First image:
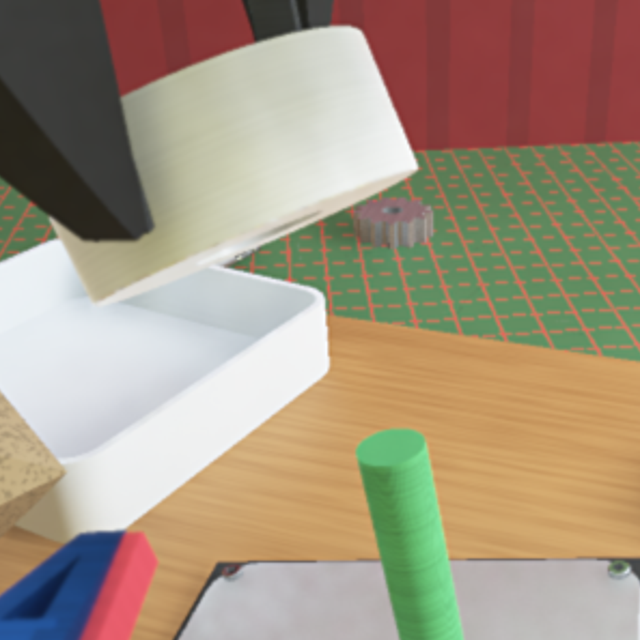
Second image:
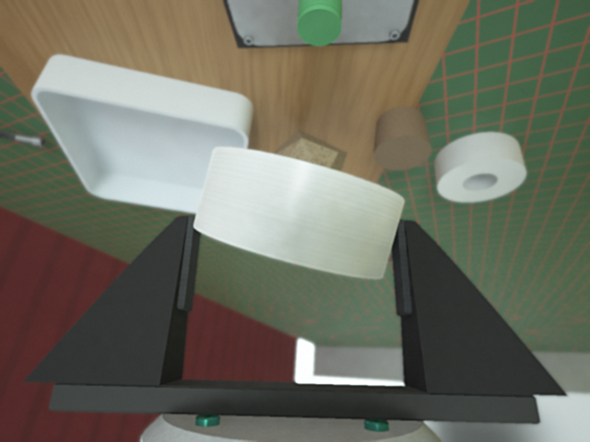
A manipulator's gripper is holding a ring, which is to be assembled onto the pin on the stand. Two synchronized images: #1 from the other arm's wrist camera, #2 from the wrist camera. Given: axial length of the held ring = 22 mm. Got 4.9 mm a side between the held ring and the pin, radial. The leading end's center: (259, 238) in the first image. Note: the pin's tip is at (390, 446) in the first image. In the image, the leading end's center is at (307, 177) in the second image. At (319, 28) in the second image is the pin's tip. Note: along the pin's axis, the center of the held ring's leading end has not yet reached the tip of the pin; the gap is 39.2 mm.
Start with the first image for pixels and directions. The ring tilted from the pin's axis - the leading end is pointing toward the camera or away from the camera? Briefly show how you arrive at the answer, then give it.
If it were straight, the ring would be seen about 73° from end-on
It's seen about 93° from end-on
Its rear end leans 93 - 73 = 20° away from the camera, so its leading end points toward the camera
Final answer: toward

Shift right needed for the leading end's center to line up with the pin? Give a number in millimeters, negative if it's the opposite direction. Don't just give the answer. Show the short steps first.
Leading end at (259, 238), pin at (390, 446)
Gap along the axis ≈ 39.2 mm
Pushed straight on, it lands at (312, 443)
Its miss has a component of 75.1 px left
Scale that way ≈ 5.6 px/mm
Offset = 75.1 / 5.6 = 13.4 mm
Final answer: 13.4

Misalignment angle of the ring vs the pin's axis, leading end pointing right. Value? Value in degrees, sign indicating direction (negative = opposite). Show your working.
Leading end at (259, 238)
20 mm back along its center line: (204, 118)
If it were straight, that would be at (226, 112)
The difference has a component of 24.7 px left
At about 6.56 px/mm, that's 24.7 / 6.56 = 3.8 mm
Its rear end leans asin(3.8 / 20) = 11° that way, so its leading end points right
Final answer: 11

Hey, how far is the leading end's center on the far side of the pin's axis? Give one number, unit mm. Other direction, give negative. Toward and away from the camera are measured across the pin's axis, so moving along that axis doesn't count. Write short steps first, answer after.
The first image: leading end at (259, 238), pin at (390, 446)
The second image: leading end at (307, 177), pin at (319, 28)
Let g be the gap along the axis, d the offset away from the first image's camera, and s the offset to the right in the first image
s ≈ -13.4 mm
In the first image it looks 37.4 mm out along the axis: 0.86 g + 0.51 d + 0.02 s = 37.4
In the second image it looks -1.2 mm across the axis (right is positive): -0.9 d - 0.43 s = -1.2
Solving: g = 39.2 mm, d = 7.7 mm
Final answer: 7.7
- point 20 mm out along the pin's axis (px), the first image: (368, 345)
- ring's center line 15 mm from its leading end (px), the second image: (294, 226)
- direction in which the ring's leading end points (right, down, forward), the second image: [0.26, -0.96, -0.03]
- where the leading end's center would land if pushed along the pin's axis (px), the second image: (313, 67)
